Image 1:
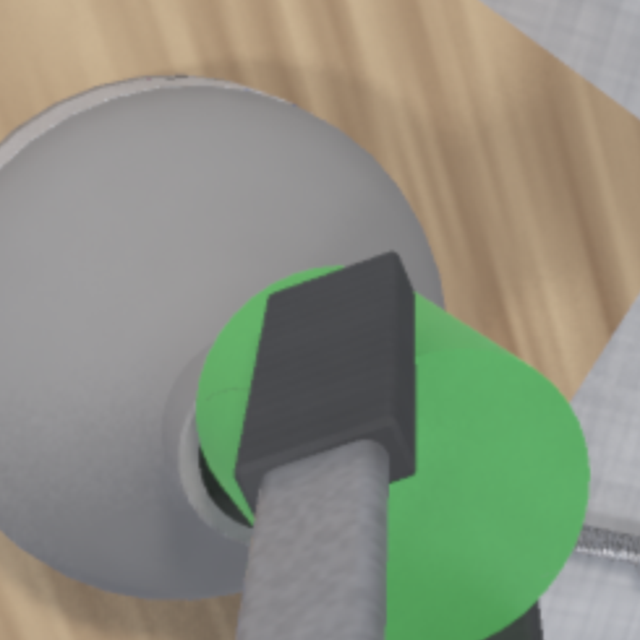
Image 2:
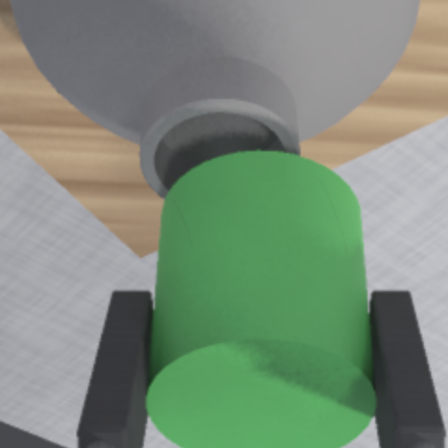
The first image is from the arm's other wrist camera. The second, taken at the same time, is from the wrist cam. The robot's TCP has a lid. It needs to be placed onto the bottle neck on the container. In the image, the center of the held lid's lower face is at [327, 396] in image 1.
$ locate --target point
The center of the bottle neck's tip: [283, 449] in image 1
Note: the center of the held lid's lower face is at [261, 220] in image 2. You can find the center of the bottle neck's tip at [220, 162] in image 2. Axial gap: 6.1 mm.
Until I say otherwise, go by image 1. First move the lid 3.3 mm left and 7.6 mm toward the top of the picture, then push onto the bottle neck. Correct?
Not yet. That move goes the wrong way. Tilt the lid's rear end 2.3 degrees left, pivoting on its leading end. Move the lid 3.3 mm left and 7.6 mm toward the bottom of the picture. Then guide it straight on.
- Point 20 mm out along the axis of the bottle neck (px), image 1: [338, 513]
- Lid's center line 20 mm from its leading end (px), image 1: [397, 460]
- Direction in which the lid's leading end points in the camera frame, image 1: [-0.38, -0.23, 0.90]
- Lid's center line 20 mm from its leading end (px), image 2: [261, 332]
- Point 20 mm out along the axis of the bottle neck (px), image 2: [222, 266]
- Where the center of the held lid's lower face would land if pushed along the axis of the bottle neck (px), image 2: [259, 190]
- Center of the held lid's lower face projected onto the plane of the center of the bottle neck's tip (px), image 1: [311, 381]
